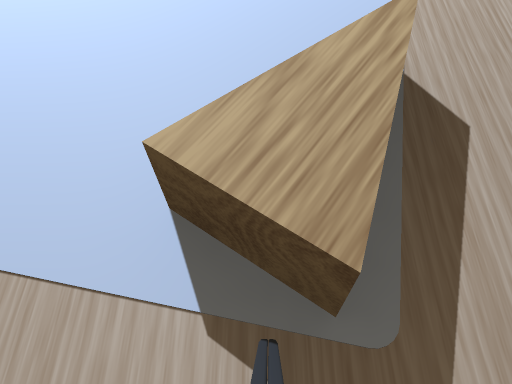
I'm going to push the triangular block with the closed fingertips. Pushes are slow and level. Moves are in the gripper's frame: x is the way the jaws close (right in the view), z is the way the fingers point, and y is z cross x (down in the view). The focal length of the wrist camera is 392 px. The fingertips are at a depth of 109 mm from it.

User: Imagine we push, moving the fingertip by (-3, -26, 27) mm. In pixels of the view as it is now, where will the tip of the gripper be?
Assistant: (261, 223)

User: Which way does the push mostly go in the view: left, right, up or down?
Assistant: up

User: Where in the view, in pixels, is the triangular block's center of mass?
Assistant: (311, 147)

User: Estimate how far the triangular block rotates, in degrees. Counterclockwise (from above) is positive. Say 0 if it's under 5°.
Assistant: -7
